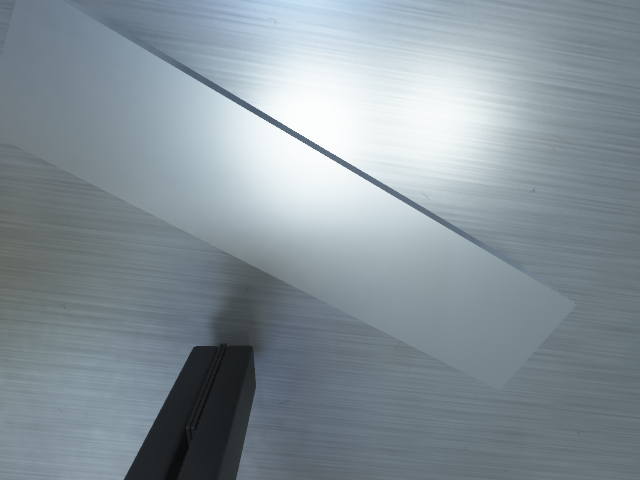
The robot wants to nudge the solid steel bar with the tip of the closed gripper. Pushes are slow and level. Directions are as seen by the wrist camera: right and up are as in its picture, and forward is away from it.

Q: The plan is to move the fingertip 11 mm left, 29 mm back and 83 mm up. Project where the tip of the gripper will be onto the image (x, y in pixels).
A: (156, 97)

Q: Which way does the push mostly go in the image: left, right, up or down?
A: up

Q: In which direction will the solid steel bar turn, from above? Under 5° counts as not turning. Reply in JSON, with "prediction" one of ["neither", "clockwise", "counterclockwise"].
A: {"prediction": "clockwise"}

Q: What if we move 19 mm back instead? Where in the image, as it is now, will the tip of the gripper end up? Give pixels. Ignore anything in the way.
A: (209, 387)

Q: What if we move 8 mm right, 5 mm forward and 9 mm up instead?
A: (250, 336)

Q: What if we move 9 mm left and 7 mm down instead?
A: (199, 384)
